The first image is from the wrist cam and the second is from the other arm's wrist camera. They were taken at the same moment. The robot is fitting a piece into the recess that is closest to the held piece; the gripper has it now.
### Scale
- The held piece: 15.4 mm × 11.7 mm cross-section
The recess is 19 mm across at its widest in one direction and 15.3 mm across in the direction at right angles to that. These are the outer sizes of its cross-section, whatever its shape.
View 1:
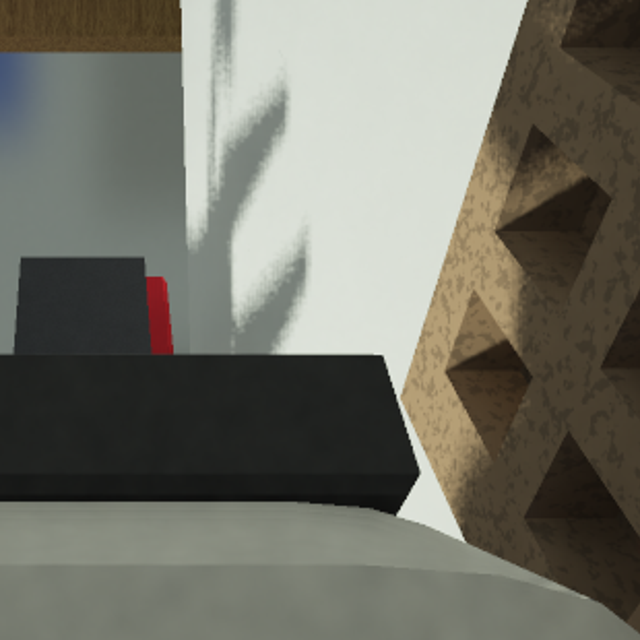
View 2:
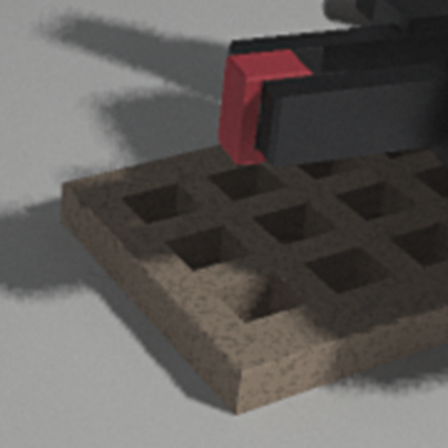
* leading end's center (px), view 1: (167,342)
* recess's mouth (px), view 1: (483,373)
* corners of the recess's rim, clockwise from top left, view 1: (473,288), (532,376), (494,463), (444,370)
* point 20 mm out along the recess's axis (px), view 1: (338,373)
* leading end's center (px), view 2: (257,150)
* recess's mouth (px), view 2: (259,297)
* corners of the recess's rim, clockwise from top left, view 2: (211,290), (273,272), (307,303), (244,323)
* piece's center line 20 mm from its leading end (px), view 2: (268,68)
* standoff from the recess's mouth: 43 mm
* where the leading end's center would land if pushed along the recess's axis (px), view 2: (237,303)
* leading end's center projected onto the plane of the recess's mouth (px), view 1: (467,342)

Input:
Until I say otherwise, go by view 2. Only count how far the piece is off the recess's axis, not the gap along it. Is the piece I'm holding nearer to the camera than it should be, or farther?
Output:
It's nearer than it should be.

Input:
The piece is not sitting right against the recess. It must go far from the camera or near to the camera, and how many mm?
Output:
Far from the camera, by 4 mm.

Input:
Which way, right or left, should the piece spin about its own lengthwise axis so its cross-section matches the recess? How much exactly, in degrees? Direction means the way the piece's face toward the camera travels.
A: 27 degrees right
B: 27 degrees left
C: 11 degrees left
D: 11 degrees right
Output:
D

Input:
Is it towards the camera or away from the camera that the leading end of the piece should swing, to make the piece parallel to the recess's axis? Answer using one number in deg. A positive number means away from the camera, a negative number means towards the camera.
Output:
0
